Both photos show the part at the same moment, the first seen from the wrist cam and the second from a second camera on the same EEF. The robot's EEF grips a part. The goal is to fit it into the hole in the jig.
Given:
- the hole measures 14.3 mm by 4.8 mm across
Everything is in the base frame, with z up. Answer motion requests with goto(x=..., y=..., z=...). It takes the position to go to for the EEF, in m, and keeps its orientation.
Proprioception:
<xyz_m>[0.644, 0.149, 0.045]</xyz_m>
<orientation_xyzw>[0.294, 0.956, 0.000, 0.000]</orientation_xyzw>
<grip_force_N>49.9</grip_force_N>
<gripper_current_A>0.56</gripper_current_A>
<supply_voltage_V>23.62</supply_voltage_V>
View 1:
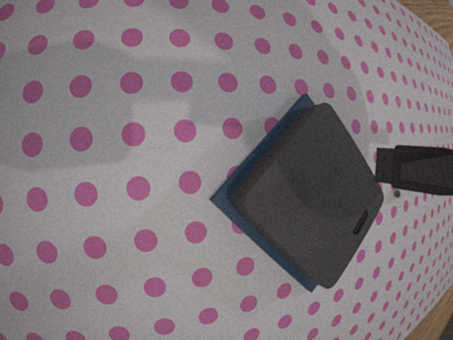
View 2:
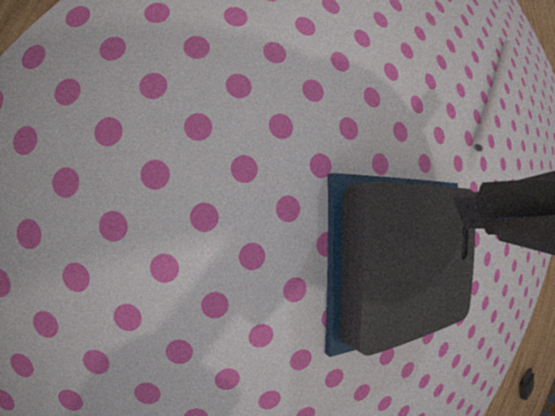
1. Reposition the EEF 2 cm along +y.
goto(x=0.644, y=0.169, z=0.045)
